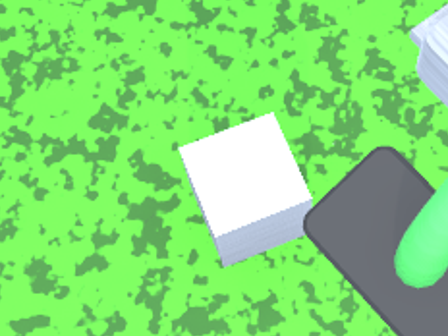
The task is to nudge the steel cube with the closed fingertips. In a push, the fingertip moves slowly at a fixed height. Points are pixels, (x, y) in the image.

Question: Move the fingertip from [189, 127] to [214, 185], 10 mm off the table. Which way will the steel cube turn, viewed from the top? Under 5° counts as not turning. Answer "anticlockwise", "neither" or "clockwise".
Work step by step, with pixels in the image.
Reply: In the image, it goes mostly down.
The center of mass is at [247, 191]. Projected to the push's height, it's at [249, 201].
The push's line passes left of the center of mass.
Pushing down, left of the center of mass, turns it counterclockwise.
Answer: anticlockwise
